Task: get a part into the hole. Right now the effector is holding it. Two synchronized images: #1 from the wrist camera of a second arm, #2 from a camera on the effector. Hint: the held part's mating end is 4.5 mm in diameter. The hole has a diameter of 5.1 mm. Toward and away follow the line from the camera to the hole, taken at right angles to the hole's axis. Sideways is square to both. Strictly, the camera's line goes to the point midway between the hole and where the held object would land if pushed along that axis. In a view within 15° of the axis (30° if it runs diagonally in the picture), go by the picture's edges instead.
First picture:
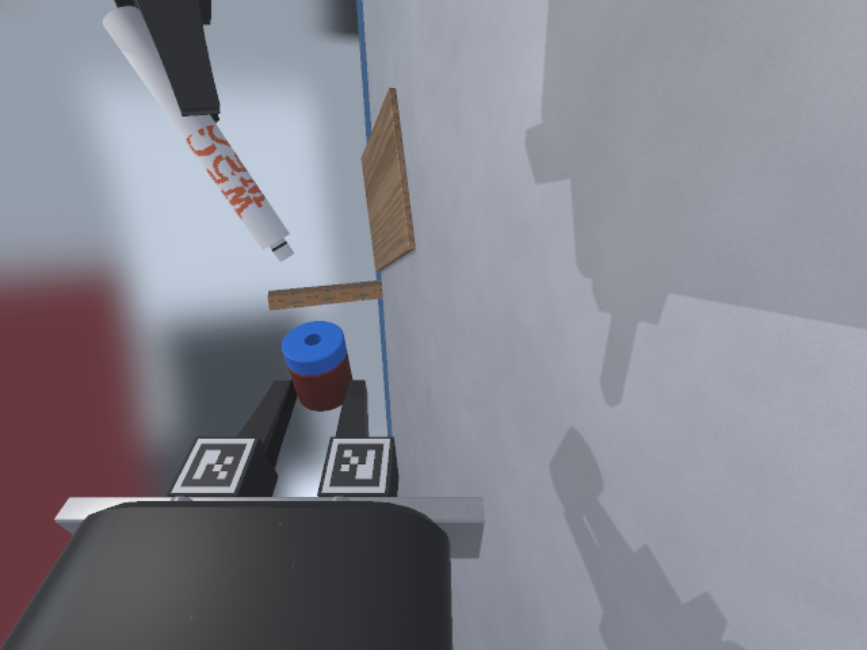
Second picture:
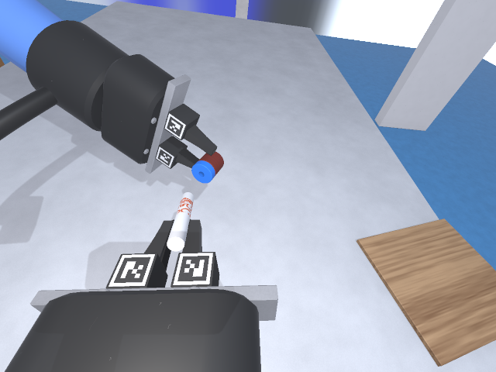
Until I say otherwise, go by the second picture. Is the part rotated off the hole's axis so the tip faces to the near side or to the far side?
Far side

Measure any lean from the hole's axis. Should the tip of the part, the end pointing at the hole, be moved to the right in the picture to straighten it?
Yes

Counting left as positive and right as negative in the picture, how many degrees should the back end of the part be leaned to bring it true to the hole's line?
10°

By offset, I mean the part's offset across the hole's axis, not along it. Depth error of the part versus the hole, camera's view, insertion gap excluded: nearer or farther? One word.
nearer

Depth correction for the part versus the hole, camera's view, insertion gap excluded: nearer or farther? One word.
farther

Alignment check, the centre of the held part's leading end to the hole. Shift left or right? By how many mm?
3 mm left

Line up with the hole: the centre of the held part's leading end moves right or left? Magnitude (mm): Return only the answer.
3 mm left
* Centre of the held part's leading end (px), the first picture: (287, 257)
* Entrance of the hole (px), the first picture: (312, 339)
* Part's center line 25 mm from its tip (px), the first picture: (227, 171)
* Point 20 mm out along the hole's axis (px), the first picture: (298, 285)
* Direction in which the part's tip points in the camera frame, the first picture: [0.47, 0.81, 0.35]
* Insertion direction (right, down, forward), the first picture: [0.01, 0.76, 0.65]
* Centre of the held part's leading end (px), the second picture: (188, 194)
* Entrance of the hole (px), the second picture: (201, 174)
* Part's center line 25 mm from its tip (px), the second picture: (184, 210)
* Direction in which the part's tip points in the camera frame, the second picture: [-0.13, -0.36, 0.93]
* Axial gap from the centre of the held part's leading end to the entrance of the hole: 27 mm
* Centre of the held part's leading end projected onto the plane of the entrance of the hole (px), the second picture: (206, 174)
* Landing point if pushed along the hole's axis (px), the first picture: (307, 331)

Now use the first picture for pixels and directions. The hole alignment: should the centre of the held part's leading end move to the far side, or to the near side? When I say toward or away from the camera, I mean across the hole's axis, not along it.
Near side

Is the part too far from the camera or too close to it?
Too far from the camera, by 4 mm.

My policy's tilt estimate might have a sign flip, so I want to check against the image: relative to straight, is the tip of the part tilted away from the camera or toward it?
The tip is tilted toward the camera.

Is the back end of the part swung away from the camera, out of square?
Yes
